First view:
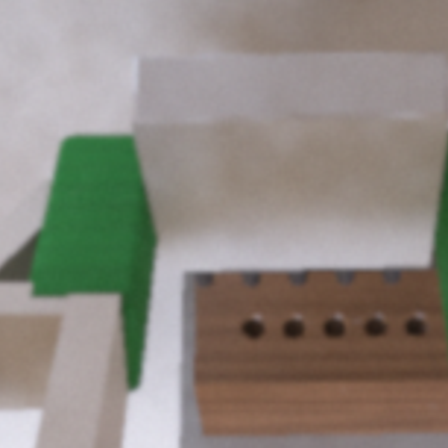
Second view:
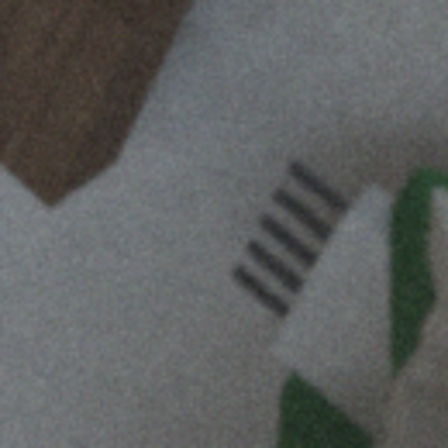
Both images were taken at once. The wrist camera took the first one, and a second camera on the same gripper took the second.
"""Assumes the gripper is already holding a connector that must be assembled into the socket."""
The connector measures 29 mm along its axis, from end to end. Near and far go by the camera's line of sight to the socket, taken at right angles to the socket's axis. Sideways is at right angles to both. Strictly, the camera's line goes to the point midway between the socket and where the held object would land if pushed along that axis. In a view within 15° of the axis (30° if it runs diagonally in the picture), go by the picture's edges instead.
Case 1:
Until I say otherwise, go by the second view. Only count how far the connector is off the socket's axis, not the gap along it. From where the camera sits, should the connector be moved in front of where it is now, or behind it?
behind

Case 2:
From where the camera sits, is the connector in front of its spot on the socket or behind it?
in front
